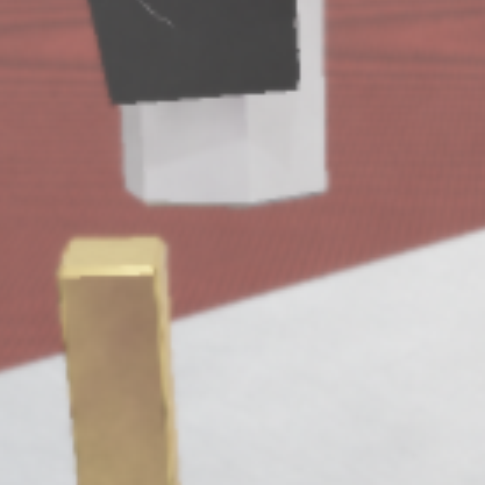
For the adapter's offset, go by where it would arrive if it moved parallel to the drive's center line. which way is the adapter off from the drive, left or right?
right
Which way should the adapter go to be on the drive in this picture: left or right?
left
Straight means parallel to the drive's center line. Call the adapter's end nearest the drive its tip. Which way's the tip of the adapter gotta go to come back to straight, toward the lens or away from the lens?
Away
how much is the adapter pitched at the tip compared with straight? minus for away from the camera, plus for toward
+9°
